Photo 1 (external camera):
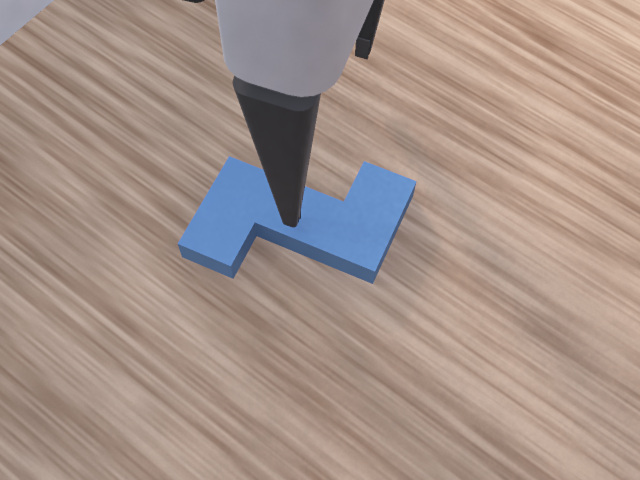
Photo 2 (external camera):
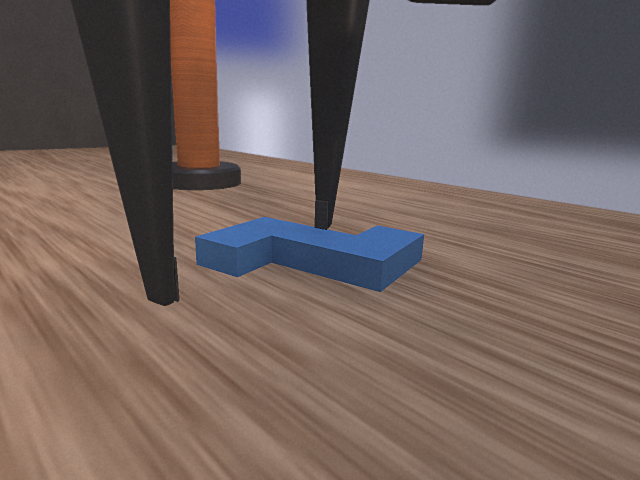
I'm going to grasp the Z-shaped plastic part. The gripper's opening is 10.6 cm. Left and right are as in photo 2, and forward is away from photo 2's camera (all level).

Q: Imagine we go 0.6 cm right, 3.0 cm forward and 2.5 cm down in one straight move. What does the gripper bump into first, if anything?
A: The Z-shaped plastic part
